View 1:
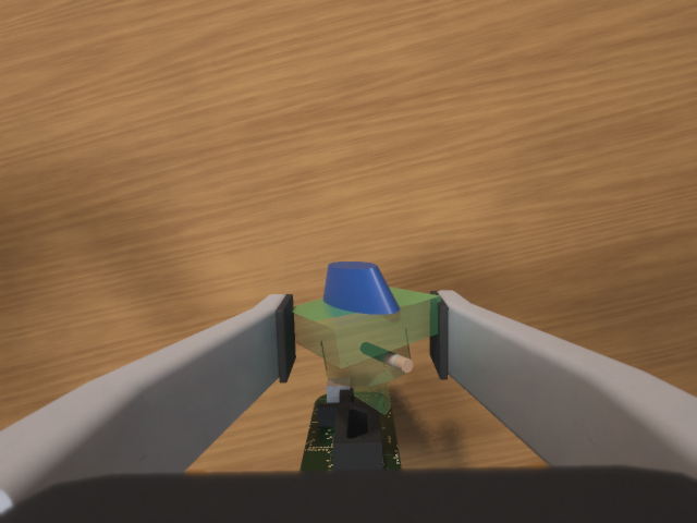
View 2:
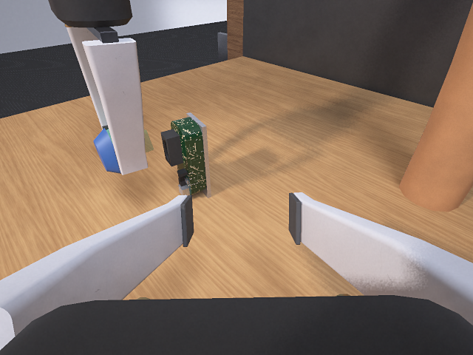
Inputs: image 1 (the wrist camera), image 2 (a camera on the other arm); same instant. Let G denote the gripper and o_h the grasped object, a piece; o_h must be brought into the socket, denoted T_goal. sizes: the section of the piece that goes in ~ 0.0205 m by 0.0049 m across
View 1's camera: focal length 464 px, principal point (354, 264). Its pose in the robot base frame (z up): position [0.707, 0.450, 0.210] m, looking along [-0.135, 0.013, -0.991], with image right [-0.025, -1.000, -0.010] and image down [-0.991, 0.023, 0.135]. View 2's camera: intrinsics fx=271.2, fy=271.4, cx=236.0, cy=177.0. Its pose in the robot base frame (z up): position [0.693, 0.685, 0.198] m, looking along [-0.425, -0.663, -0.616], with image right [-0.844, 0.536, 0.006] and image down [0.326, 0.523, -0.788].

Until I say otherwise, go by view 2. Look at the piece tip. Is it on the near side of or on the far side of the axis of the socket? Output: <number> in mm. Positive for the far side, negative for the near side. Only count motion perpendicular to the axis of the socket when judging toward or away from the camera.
-1.2
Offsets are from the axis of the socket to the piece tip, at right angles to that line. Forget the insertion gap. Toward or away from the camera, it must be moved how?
Away from the camera
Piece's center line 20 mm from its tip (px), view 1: (364, 345)
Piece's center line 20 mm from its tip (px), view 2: (129, 146)
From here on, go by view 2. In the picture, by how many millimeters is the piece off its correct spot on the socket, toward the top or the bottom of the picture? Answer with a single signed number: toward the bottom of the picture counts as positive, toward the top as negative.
-13.7 mm
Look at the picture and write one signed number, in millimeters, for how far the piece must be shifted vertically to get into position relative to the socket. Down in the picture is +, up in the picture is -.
+13.7 mm
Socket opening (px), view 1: (357, 420)
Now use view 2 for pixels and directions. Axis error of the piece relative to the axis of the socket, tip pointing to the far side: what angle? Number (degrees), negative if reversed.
7
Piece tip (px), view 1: (374, 402)
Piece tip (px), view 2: (149, 139)
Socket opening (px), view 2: (165, 149)
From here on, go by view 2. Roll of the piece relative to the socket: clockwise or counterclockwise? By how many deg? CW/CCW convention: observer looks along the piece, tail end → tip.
29° counterclockwise
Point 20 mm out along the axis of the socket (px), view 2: (146, 155)
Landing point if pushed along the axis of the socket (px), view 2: (161, 136)
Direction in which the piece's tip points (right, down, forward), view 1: [0.16, 0.98, 0.15]
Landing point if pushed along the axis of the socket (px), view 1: (375, 437)
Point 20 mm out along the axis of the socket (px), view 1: (356, 367)
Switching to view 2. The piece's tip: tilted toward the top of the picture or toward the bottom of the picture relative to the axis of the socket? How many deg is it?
3° up
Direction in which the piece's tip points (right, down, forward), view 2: [0.76, -0.38, 0.52]
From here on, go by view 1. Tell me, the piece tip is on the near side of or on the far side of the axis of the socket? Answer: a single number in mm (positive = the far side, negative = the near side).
-12.3
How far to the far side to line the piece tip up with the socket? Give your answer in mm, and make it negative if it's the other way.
12.3
